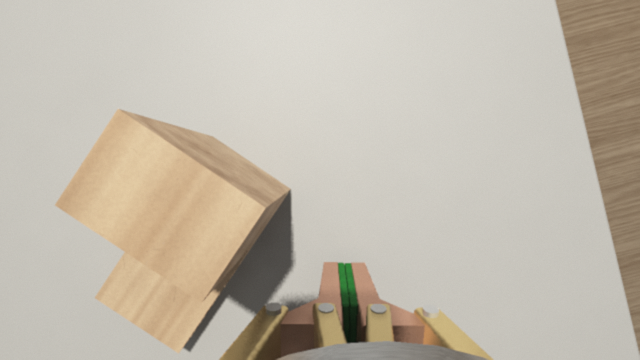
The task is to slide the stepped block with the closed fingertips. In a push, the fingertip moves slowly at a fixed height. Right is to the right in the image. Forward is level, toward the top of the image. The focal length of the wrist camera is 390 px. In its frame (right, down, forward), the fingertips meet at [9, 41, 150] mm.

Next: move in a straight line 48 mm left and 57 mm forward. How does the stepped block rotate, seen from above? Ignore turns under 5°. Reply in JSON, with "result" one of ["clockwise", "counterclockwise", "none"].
{"result": "counterclockwise"}

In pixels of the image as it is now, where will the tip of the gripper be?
[218, 140]
